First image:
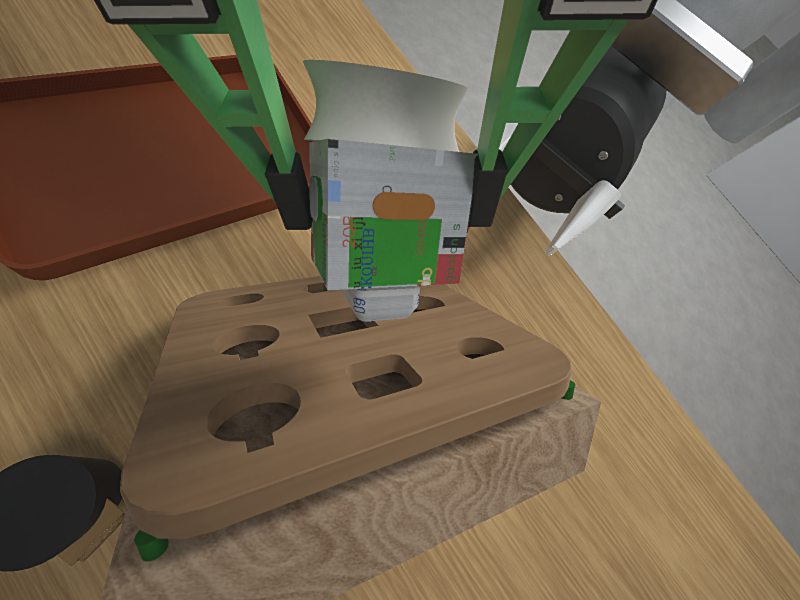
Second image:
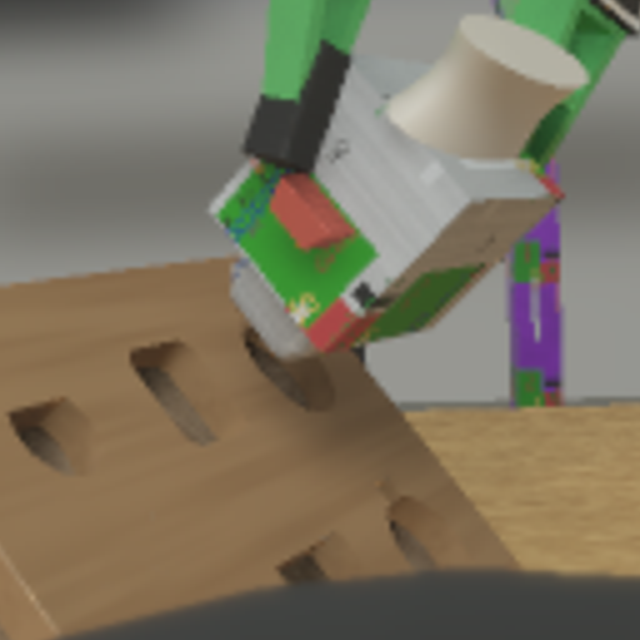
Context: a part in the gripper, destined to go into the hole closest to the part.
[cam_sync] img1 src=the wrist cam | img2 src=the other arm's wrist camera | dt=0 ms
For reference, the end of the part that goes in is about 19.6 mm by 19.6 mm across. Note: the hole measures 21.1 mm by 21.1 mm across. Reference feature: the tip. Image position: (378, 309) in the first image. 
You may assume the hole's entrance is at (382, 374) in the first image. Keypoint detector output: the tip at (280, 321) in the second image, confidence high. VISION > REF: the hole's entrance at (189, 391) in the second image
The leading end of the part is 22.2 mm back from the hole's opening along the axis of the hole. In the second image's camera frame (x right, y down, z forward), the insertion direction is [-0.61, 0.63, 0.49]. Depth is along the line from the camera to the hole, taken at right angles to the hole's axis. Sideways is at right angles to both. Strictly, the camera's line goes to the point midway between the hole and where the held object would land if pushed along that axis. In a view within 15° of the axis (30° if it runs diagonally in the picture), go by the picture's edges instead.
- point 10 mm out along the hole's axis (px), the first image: (381, 347)
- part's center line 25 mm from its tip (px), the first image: (383, 227)
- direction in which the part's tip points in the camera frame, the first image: [-0.08, 0.93, 0.36]
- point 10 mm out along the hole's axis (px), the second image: (226, 355)
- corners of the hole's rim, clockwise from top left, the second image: (121, 352), (185, 338), (254, 427), (193, 449)
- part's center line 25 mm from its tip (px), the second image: (374, 219)
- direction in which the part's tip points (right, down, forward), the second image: [-0.54, 0.64, 0.55]
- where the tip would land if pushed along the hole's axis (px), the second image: (196, 401)
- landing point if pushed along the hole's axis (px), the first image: (380, 370)
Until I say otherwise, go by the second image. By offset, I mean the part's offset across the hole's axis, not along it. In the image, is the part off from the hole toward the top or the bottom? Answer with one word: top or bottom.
bottom
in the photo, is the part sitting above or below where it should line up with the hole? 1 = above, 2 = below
2
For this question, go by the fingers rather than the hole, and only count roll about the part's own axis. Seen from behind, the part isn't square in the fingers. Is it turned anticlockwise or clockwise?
anticlockwise
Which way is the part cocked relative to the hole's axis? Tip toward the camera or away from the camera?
away
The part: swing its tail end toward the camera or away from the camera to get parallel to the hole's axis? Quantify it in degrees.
4.3 degrees away
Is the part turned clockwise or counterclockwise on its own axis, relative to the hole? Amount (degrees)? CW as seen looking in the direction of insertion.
4.2 degrees clockwise
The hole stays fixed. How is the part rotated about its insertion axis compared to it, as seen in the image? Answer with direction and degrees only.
clockwise 4.2 degrees
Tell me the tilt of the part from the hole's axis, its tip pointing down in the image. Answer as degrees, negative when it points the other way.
2.7
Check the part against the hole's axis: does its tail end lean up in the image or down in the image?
up
